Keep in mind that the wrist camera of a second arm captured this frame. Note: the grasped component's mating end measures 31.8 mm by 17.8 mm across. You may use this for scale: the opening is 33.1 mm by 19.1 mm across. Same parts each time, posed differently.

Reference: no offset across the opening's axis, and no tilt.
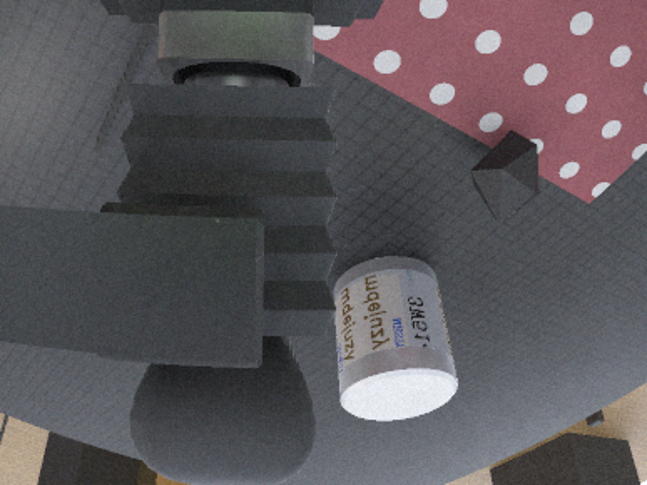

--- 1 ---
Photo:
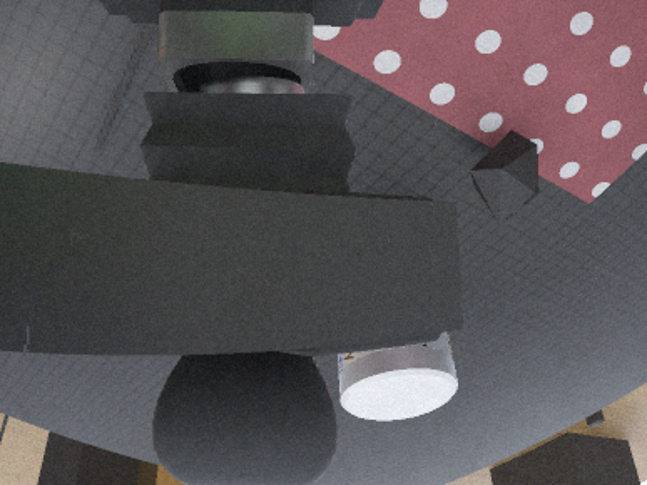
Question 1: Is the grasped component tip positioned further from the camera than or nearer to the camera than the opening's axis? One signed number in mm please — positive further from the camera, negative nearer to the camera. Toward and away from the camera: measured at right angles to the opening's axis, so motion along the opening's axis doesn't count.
-0.2
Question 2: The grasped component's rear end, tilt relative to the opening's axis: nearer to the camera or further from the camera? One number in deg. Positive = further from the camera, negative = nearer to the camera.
0
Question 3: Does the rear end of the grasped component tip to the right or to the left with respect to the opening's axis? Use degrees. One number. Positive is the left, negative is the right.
0
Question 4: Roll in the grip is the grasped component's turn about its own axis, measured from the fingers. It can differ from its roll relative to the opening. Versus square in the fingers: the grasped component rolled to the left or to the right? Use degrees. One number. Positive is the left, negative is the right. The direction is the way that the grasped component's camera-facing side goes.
28

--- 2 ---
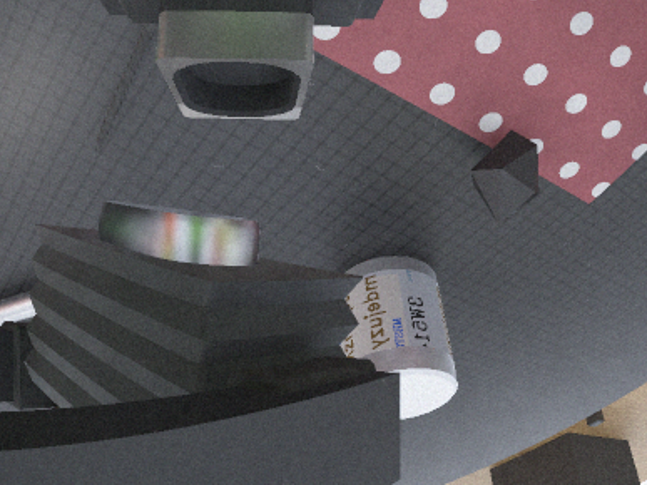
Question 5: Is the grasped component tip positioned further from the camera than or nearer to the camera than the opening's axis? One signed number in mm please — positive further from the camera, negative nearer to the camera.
-3.7
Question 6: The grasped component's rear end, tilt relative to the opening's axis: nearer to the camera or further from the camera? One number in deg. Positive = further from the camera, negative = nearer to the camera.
6
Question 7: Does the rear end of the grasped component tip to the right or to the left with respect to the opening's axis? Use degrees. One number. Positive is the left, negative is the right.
4
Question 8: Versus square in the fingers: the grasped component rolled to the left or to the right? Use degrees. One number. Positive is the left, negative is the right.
4

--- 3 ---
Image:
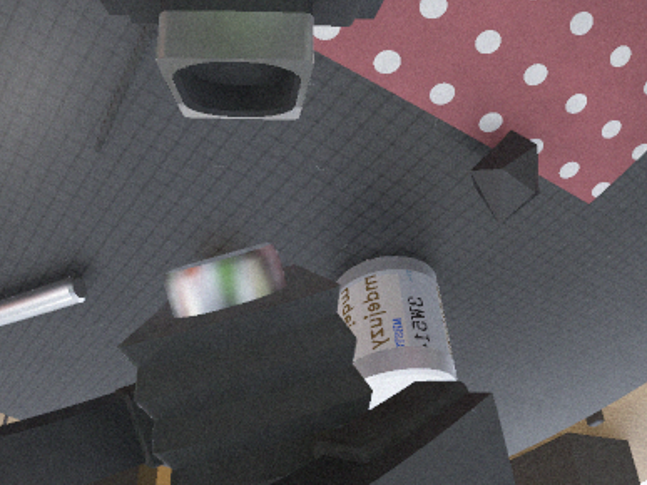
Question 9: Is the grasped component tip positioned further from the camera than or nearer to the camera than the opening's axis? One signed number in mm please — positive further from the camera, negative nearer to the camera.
-2.8
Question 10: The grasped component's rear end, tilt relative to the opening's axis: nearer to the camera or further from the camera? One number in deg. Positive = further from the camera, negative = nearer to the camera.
1
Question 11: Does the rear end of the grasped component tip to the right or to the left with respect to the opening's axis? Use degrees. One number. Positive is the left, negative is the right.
-18
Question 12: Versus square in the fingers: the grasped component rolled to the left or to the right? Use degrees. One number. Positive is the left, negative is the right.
31

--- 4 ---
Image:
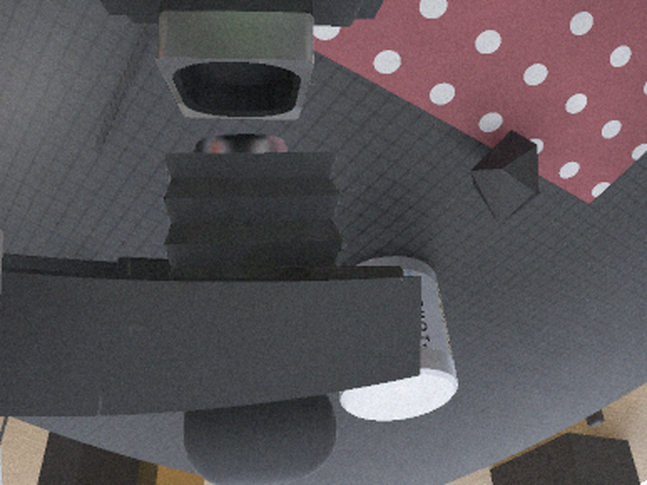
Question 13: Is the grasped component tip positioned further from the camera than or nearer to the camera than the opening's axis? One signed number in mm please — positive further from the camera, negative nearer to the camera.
17.6
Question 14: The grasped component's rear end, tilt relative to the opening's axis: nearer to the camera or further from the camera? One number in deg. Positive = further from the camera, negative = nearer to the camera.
-3
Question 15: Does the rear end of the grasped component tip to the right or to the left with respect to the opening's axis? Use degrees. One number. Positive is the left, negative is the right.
-3
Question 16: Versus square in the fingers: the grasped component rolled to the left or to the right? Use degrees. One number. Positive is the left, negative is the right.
25

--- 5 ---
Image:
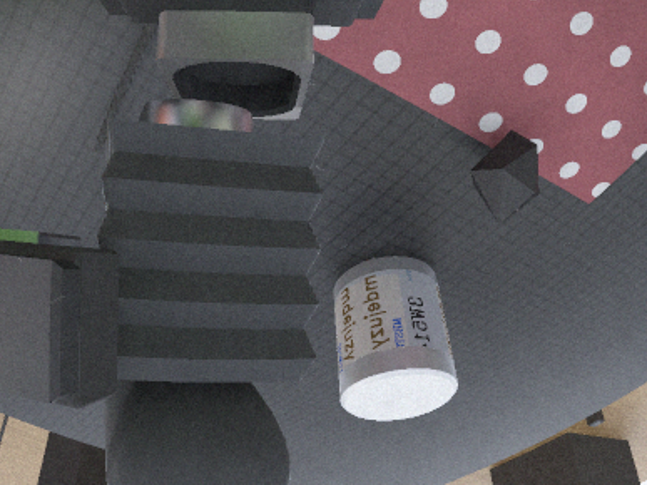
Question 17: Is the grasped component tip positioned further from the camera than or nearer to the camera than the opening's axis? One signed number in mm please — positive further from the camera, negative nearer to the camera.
-2.5
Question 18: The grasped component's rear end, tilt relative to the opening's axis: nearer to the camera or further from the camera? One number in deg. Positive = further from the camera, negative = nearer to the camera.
2
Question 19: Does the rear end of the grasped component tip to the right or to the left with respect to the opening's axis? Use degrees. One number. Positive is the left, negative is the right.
1
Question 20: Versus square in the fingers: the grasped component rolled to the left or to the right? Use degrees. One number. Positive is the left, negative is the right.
-29

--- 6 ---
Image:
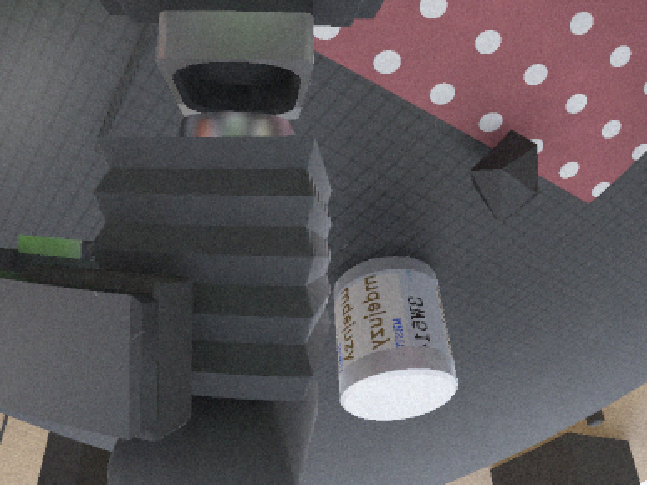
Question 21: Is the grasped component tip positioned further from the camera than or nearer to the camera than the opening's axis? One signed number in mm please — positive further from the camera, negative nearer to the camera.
-3.3
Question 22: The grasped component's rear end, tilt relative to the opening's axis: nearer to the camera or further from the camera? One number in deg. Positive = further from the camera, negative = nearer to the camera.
0
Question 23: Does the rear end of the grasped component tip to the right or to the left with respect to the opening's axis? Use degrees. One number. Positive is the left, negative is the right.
0
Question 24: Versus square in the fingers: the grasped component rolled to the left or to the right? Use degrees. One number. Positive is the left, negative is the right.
-8

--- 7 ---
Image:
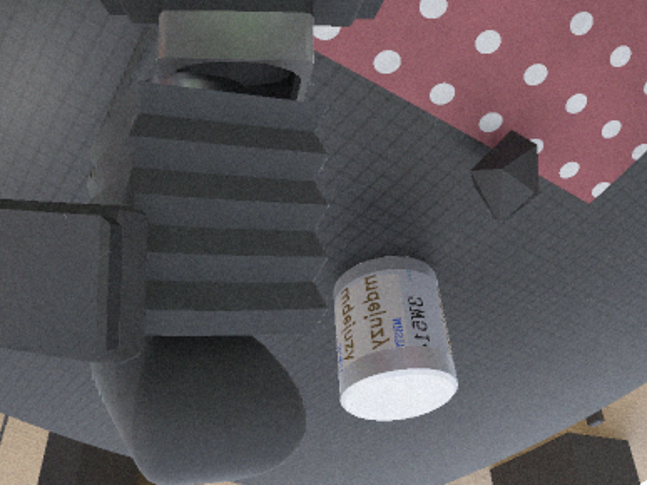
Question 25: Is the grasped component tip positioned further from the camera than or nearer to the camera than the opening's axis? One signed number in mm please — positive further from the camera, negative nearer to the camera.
1.1
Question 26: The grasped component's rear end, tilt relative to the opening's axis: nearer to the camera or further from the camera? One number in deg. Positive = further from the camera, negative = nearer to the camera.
0
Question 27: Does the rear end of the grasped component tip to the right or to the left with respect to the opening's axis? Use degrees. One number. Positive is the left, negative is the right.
0
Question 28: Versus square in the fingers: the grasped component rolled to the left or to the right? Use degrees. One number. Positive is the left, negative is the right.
-29
